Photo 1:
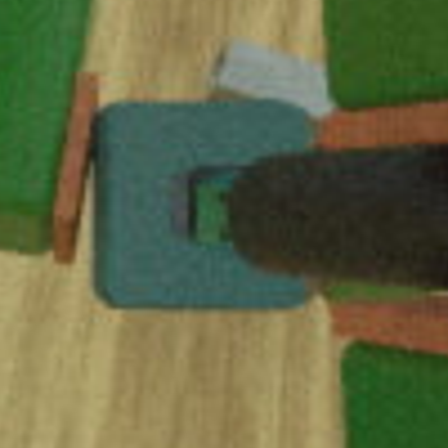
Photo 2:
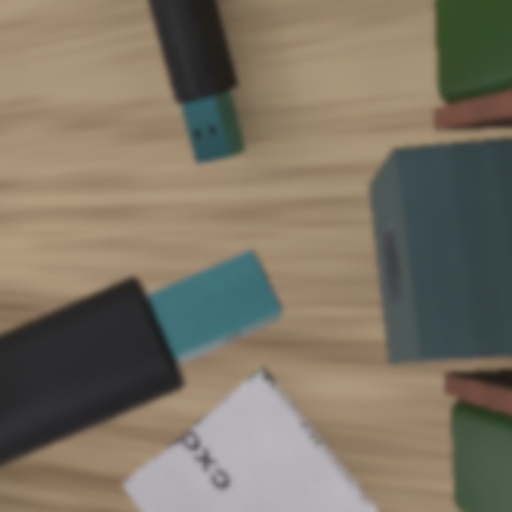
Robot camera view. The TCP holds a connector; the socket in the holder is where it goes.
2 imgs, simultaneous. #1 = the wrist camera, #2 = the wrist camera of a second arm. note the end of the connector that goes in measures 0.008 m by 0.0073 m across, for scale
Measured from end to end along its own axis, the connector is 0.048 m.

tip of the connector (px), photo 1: [231, 212]
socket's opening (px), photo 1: [208, 205]
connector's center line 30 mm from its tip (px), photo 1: [404, 216]
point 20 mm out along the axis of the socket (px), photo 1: [228, 205]
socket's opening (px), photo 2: [391, 263]
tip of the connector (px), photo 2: [268, 283]
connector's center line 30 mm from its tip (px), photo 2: [7, 396]
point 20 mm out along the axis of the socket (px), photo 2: [193, 278]
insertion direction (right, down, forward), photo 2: [0.98, -0.09, -0.16]
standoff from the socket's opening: 12 mm
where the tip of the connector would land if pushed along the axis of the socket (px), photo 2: [391, 274]
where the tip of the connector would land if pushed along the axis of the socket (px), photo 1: [219, 212]
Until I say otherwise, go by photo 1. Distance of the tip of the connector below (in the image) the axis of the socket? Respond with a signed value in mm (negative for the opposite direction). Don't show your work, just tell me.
1
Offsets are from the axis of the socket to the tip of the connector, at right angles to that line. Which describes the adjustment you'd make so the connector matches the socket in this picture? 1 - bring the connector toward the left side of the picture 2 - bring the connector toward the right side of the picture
1
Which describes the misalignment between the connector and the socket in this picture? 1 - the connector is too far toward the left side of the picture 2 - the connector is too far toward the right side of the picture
2
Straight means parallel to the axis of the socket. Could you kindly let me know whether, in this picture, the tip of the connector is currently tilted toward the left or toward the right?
The tip is tilted toward the left.
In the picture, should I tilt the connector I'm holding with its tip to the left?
No
